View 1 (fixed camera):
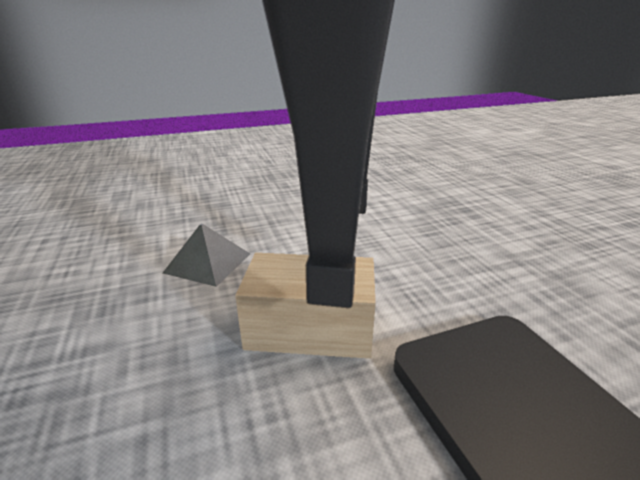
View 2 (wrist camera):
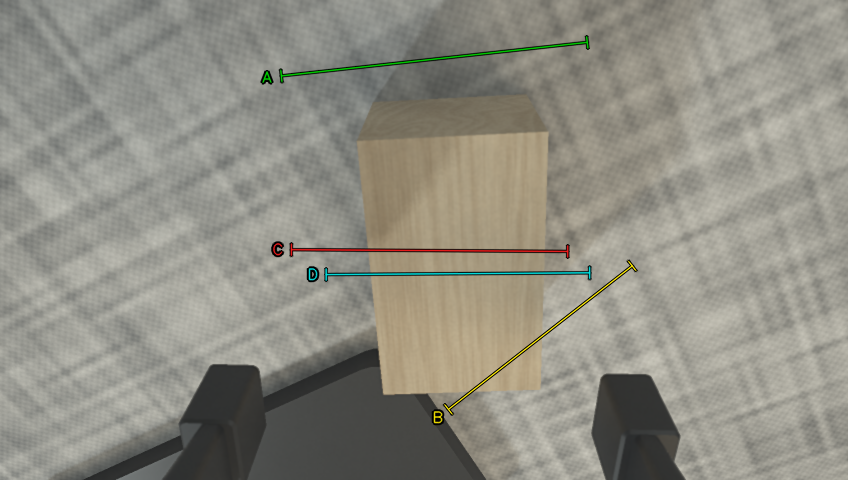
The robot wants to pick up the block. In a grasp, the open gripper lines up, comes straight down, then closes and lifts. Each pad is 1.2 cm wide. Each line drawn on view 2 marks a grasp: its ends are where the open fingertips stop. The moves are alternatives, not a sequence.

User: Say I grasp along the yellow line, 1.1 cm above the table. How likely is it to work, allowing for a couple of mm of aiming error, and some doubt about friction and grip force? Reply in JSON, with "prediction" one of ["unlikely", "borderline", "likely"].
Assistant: {"prediction": "unlikely"}

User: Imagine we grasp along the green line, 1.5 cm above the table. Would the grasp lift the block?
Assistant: No
